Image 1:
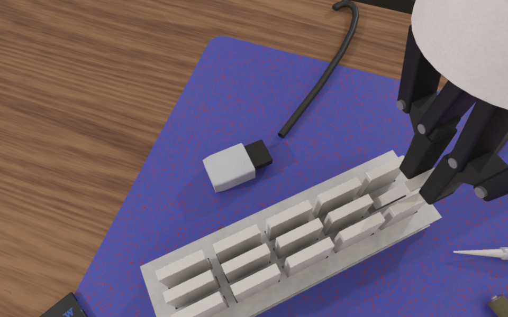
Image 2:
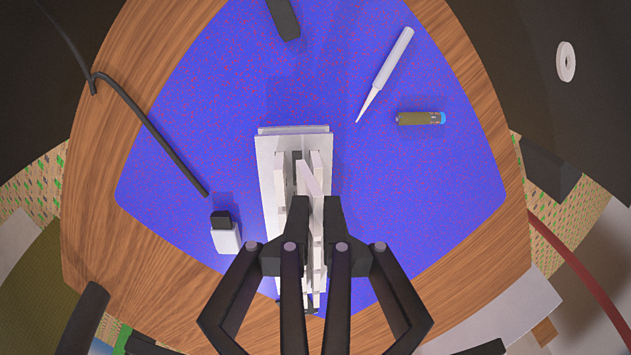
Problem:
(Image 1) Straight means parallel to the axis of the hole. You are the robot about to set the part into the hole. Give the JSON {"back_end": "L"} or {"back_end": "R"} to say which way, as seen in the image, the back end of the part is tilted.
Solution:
{"back_end": "R"}
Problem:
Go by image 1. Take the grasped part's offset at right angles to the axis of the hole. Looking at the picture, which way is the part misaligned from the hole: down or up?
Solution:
Down
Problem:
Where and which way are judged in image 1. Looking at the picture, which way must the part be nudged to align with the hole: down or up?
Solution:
Up
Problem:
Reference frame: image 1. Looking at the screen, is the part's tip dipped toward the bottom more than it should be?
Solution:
No
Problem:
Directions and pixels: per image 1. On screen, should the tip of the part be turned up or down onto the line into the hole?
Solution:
down
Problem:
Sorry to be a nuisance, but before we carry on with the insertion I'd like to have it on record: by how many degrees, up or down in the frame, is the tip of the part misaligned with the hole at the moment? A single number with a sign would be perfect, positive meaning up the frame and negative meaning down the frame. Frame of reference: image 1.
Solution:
+8°
